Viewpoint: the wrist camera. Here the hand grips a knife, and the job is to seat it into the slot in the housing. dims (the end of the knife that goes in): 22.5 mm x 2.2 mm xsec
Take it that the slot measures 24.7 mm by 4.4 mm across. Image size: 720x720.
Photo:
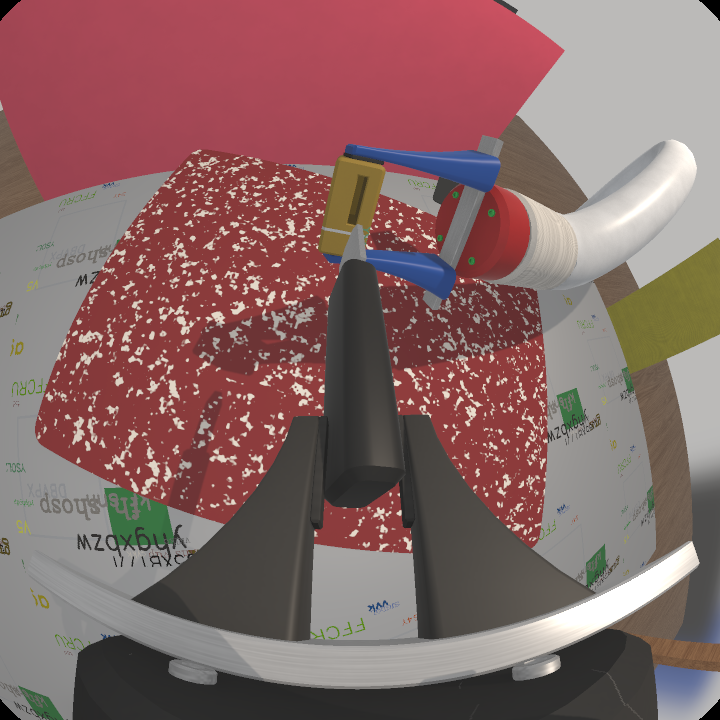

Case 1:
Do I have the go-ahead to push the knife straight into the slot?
Not yet. Tilt the knife's rear end 7° up in the image, pivoting on its tip. Twist it 8° counterclockwise, as seen from its rear end. Shift the knife 3.7 mm right and 14.6 mm up in the image. Then guide it straight in.

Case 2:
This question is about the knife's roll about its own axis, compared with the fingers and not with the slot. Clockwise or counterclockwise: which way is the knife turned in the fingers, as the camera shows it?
clockwise

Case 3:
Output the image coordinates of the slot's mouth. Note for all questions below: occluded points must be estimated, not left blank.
(357, 200)

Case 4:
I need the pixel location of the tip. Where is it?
(349, 239)

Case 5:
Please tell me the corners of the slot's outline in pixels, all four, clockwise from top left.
(358, 175), (367, 177), (355, 225), (346, 223)

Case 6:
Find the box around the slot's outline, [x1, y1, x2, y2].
[346, 175, 367, 225]

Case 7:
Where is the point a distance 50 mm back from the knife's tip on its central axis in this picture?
(352, 307)

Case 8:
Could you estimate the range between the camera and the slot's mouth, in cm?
15.1 cm

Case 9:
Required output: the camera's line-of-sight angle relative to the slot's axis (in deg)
11°

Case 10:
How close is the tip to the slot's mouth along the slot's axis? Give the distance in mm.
Unclear when looking along the axis: roughly 3 to 20 mm. A look from the side would settle it.

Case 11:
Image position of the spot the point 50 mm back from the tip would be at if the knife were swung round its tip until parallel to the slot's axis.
(350, 291)

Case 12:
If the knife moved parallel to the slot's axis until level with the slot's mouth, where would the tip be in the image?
(349, 229)
